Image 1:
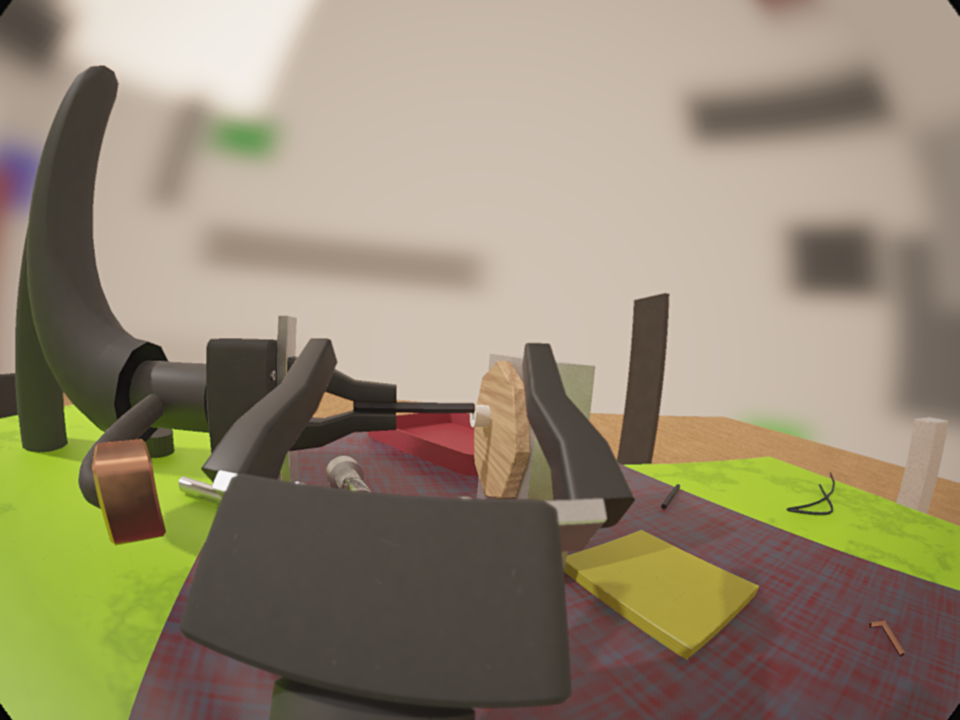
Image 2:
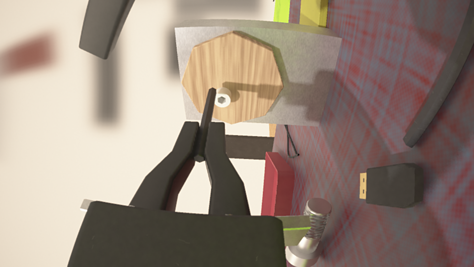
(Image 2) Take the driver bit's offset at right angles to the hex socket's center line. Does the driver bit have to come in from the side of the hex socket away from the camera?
No
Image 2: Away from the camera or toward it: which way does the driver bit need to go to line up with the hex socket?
away
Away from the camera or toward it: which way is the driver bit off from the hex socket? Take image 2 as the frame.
toward
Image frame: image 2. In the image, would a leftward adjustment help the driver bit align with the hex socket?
No
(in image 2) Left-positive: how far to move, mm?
-9 mm
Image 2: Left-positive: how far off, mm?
9 mm
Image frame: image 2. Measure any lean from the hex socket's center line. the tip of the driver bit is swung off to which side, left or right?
left
